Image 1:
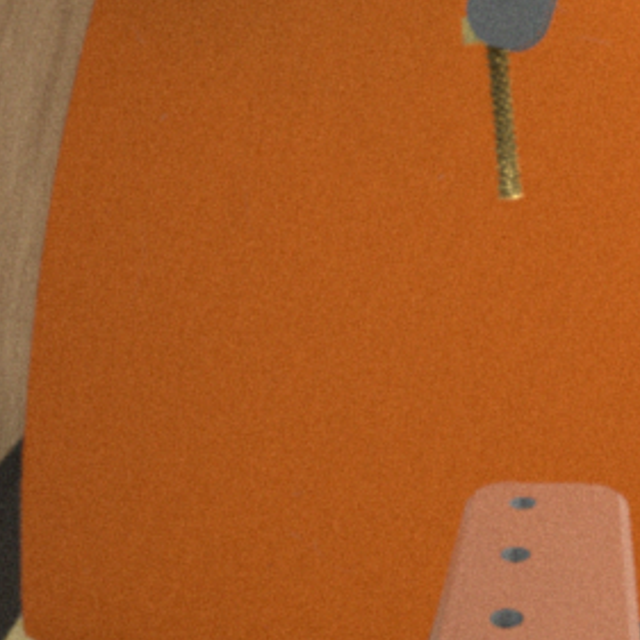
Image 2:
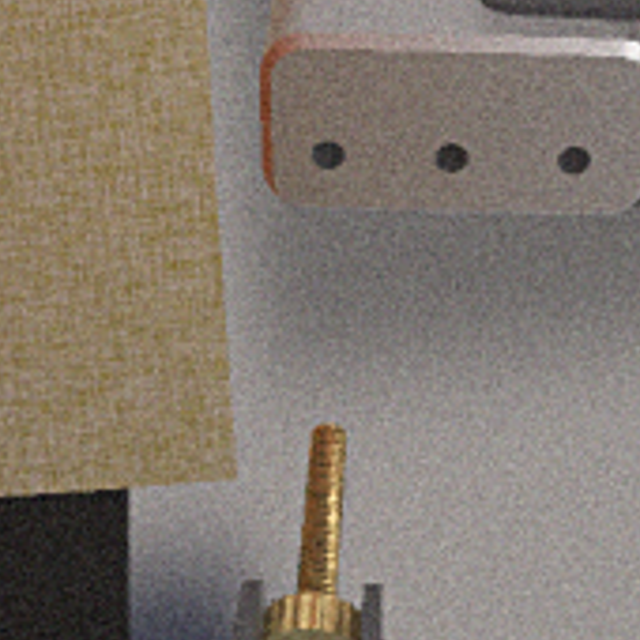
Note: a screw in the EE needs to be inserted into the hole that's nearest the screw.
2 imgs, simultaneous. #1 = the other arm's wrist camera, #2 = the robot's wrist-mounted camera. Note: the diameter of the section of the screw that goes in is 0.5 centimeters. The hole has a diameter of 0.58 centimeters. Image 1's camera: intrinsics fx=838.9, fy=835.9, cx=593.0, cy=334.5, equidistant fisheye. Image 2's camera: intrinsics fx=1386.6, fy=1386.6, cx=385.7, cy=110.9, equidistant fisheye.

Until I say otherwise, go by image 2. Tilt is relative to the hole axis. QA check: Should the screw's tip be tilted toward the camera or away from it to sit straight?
The tip should be tilted 6° away from the camera.
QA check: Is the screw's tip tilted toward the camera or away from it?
The tip is tilted 6° toward the camera.
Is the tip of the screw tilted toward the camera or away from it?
toward
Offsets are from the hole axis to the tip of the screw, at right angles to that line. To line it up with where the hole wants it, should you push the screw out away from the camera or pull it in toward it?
Pull in
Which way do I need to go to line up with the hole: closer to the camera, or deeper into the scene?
Closer to the camera.
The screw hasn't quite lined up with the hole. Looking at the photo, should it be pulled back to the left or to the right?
It should be pulled back to the left.
